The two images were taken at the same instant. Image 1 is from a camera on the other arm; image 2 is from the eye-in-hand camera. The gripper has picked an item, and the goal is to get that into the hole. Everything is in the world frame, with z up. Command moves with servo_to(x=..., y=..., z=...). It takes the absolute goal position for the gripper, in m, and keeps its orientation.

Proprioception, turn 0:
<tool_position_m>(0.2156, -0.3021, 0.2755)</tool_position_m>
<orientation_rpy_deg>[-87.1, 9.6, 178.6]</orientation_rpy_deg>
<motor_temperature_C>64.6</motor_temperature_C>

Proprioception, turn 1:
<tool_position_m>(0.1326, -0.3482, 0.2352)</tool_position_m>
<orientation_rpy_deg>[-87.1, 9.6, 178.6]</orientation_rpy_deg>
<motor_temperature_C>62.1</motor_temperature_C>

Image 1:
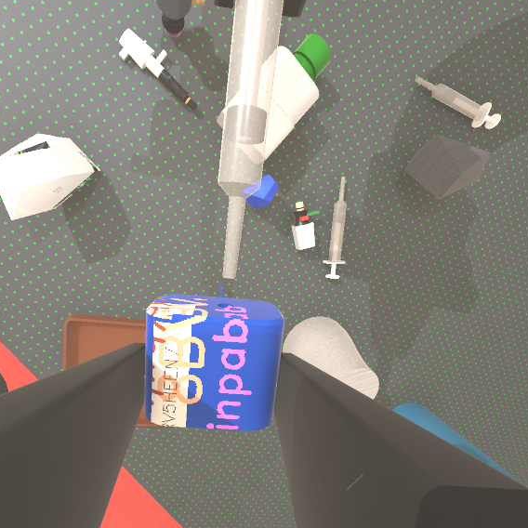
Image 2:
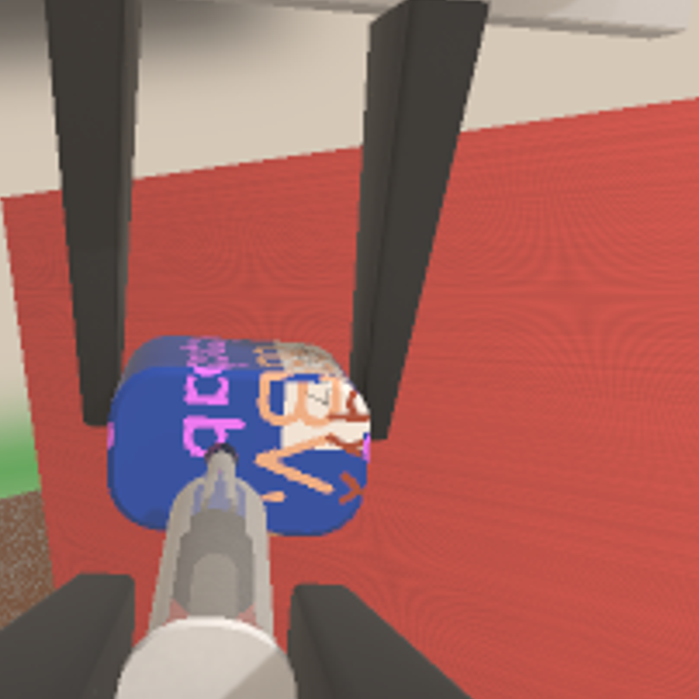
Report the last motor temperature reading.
62.1 C

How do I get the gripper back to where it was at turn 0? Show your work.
Now at (0.1326, -0.3482, 0.2352)
Move by (0.0830, 0.0461, 0.0403)
x: 0.1326 + 0.0830 = 0.2156
y: -0.3482 + 0.0461 = -0.3021
z: 0.2352 + 0.0403 = 0.2755
So: servo_to(x=0.2156, y=-0.3021, z=0.2755)
